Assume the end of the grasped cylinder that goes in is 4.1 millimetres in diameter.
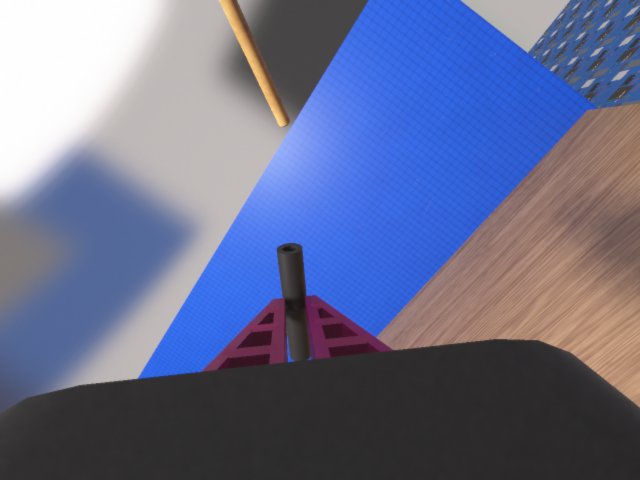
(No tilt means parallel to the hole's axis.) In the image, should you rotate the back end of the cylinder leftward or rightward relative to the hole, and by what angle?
Rightward, 18°

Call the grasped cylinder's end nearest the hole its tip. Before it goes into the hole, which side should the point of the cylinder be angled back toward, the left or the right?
It should be angled back toward the left.

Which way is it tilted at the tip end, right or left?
right

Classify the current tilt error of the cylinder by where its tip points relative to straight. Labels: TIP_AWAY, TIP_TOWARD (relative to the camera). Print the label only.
TIP_AWAY

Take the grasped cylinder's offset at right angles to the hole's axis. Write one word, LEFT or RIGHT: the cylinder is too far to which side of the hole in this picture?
RIGHT

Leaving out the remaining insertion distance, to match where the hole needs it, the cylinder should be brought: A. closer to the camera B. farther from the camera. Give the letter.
A

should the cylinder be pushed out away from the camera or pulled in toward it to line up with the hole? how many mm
pulled in toward the camera, 7 mm
